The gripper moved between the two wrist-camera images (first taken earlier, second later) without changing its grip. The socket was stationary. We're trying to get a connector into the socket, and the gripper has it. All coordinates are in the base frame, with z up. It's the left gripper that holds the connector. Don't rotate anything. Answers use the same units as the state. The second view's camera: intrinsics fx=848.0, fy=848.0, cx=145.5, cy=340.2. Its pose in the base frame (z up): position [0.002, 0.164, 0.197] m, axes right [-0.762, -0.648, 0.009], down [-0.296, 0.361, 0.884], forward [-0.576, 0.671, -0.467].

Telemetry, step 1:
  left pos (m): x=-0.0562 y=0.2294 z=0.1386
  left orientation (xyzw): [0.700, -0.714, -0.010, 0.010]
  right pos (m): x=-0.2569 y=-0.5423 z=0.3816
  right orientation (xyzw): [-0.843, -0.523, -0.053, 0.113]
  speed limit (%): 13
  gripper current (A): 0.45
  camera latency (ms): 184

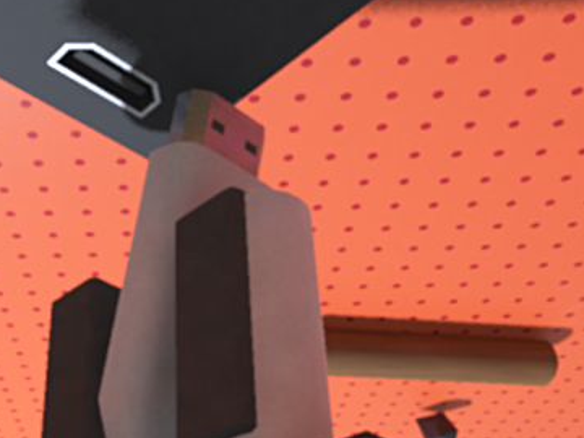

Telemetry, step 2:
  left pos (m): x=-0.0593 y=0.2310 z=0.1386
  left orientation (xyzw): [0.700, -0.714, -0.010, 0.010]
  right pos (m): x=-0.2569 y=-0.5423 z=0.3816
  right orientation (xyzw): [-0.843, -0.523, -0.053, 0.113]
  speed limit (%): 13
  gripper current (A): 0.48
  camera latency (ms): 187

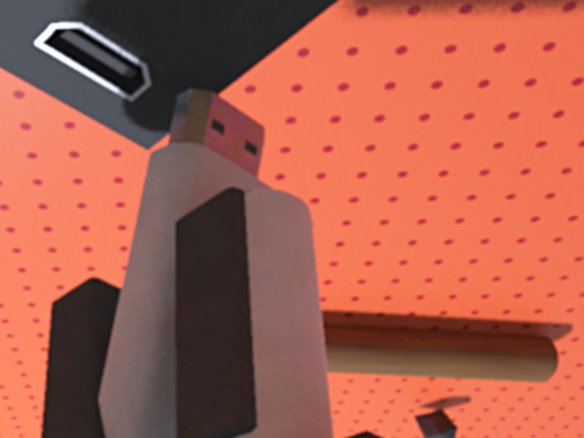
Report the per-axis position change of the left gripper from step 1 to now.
x=-0.0031 y=0.0016 z=0.0000
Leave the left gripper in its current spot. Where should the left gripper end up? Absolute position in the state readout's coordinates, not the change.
x=-0.0593 y=0.2310 z=0.1386
